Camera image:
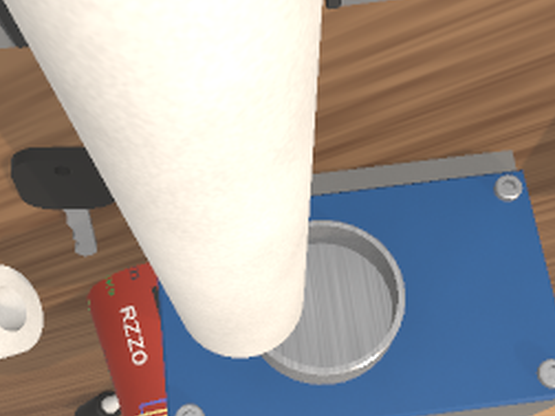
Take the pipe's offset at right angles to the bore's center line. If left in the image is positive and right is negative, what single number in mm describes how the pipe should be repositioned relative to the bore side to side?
-18.5 mm
